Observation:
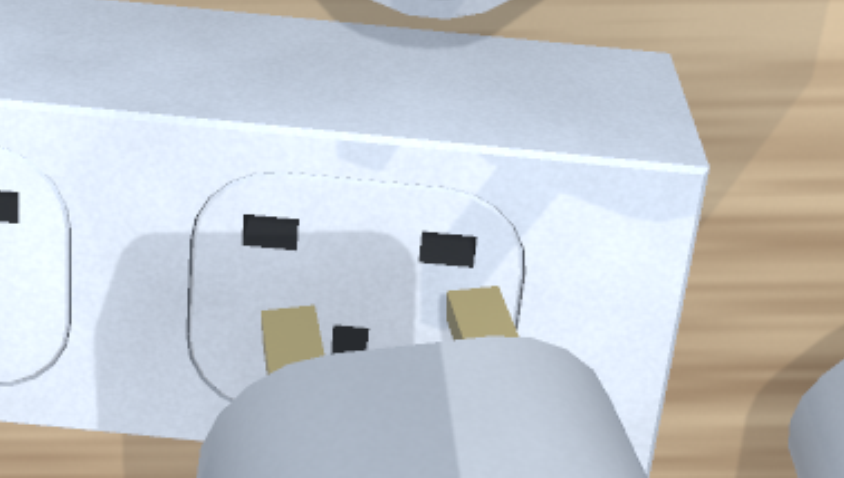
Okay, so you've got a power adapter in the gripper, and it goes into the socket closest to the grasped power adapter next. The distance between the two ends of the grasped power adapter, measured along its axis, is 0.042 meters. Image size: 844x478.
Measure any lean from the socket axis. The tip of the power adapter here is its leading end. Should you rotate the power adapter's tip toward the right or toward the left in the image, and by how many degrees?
Toward the right, 12.1°
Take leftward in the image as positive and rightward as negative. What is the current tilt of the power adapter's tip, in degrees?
12.1°
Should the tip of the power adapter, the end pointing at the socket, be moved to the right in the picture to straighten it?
Yes
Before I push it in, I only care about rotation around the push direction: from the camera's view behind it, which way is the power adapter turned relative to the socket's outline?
Counterclockwise
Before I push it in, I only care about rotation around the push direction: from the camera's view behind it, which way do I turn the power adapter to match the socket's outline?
Clockwise
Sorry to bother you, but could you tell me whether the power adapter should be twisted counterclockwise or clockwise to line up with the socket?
Clockwise
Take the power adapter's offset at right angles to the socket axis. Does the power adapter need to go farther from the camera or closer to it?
Closer to the camera, by 3.5 mm.
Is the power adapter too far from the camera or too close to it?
Too far from the camera, by 3.5 mm.
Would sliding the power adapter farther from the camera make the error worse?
Yes
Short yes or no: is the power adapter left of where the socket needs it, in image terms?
No
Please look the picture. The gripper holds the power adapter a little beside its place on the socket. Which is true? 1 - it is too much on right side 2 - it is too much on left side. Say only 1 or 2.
1
